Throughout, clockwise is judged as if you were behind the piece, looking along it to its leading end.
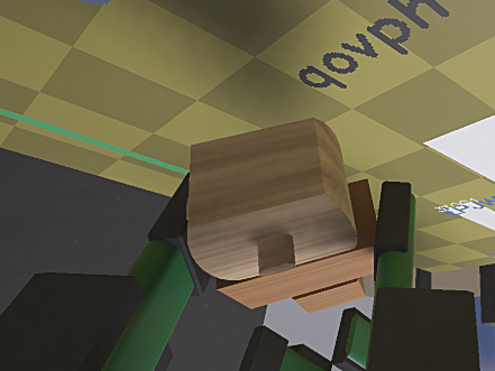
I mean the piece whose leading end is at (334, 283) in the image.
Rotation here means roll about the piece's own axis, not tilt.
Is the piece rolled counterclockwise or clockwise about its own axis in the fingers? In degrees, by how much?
18 degrees counterclockwise
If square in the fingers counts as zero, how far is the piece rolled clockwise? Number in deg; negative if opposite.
-18
